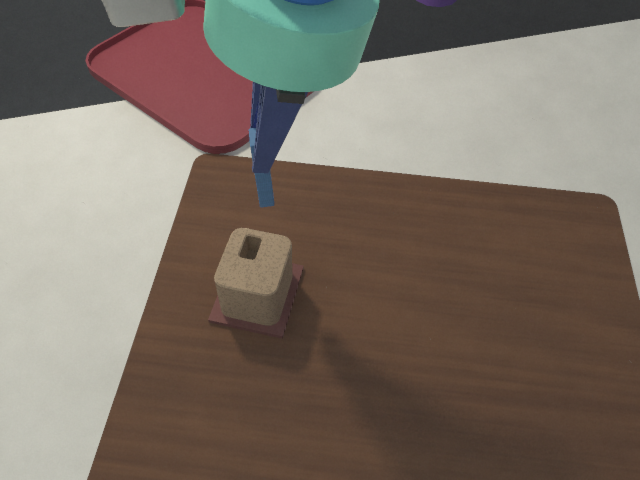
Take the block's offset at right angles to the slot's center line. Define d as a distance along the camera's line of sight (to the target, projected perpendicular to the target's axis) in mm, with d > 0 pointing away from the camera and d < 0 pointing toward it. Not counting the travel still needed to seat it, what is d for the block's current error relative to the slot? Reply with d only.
9
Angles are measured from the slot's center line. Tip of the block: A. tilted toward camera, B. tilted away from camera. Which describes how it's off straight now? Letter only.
A
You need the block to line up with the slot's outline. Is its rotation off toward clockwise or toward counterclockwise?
It's off toward counterclockwise.
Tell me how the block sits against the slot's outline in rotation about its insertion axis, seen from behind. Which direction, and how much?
Counterclockwise, 21 degrees
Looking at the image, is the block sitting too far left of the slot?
No
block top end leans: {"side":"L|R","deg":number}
{"side":"L","deg":3}
